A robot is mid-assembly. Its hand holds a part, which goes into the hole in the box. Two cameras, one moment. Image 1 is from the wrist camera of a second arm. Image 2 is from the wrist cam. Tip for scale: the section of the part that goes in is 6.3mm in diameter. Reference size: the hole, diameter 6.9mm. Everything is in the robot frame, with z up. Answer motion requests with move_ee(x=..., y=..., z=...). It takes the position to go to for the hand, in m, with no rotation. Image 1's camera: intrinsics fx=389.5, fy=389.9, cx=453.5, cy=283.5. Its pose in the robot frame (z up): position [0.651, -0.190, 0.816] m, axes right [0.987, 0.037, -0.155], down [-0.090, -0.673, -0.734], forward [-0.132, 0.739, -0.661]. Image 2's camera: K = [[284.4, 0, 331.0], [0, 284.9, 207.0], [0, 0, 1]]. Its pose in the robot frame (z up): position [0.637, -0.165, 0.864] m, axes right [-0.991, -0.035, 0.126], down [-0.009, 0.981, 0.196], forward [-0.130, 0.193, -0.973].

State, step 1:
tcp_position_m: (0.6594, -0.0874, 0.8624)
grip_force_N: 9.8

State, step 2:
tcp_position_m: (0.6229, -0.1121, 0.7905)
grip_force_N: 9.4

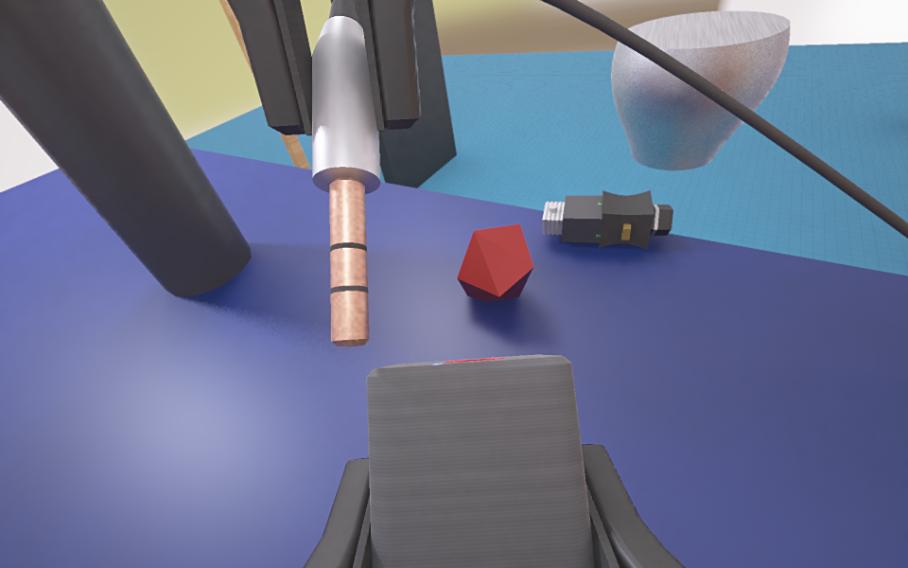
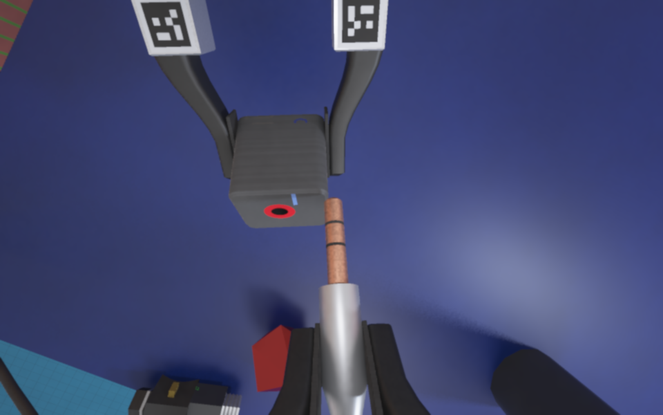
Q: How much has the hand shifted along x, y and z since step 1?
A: (-0.0365, -0.0247, -0.0719)
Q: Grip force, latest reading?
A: 9.4 N
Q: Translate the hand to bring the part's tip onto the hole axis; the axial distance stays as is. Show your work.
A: Now at (0.6229, -0.1121, 0.7905)
Move by (0.0192, 0.0110, -0.0140)
x: 0.6229 + 0.0192 = 0.6421
y: -0.1121 + 0.0110 = -0.1011
z: 0.7905 - 0.0140 = 0.7765
Final answer: move_ee(x=0.6421, y=-0.1011, z=0.7765)
